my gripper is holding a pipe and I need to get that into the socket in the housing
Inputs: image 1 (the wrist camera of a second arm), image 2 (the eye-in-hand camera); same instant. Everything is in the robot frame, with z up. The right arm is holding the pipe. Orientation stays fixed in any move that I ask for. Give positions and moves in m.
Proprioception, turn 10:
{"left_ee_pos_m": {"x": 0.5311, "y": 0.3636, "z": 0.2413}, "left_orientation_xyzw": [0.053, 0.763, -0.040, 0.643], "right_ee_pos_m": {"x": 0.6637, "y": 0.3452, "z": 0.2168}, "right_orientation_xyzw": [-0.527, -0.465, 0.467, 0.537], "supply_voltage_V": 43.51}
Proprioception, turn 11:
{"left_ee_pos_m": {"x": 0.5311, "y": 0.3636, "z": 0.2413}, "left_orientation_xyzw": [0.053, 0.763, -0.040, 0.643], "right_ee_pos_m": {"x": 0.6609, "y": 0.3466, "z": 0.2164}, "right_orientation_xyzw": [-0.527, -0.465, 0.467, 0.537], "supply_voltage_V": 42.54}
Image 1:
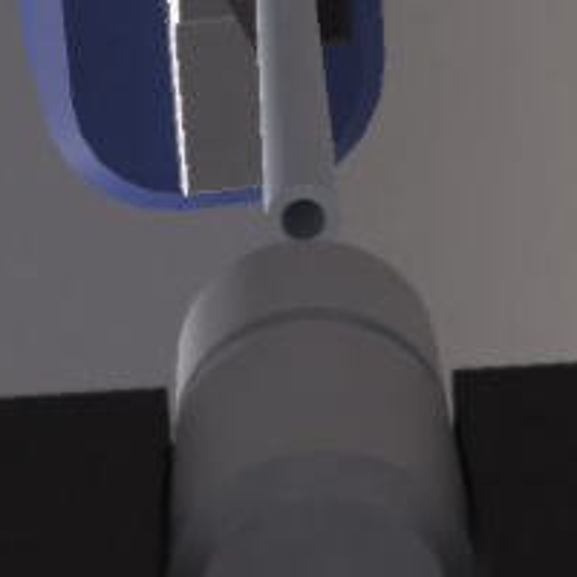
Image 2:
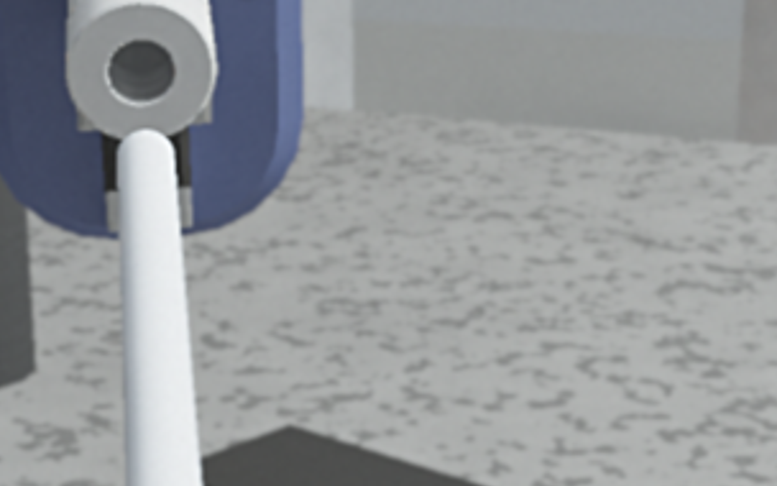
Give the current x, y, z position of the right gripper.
{"x": 0.6609, "y": 0.3466, "z": 0.2164}
